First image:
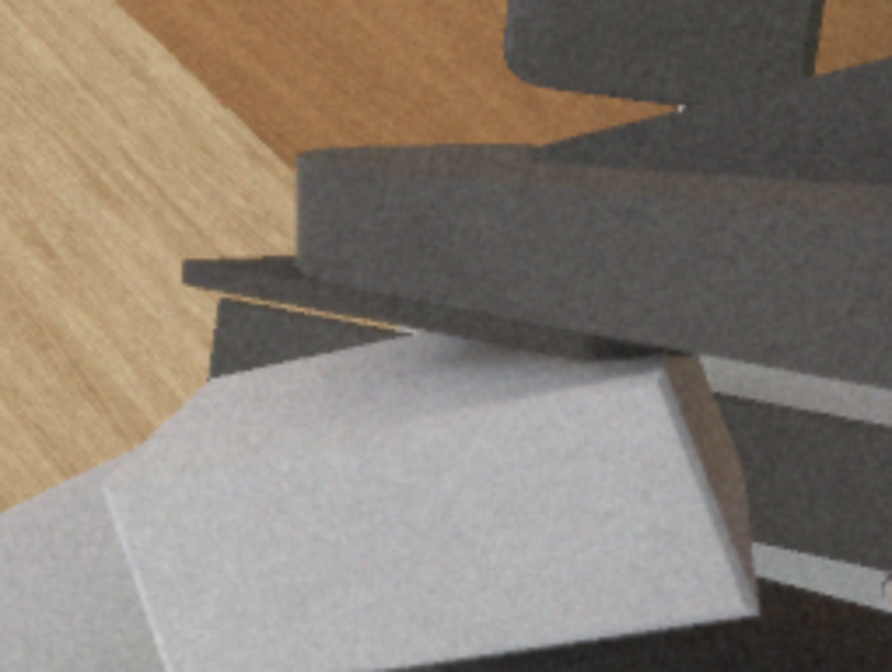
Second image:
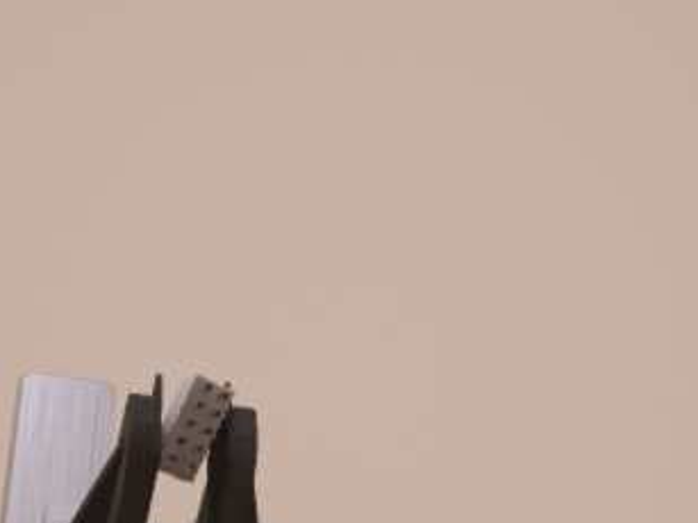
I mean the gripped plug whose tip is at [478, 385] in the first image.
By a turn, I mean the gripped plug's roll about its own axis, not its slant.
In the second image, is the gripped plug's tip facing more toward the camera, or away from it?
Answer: Toward
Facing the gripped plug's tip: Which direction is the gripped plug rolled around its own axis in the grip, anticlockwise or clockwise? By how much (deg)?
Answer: Clockwise, 19°
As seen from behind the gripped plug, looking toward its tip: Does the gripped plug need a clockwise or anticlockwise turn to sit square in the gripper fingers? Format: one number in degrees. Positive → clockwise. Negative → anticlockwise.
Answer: 19
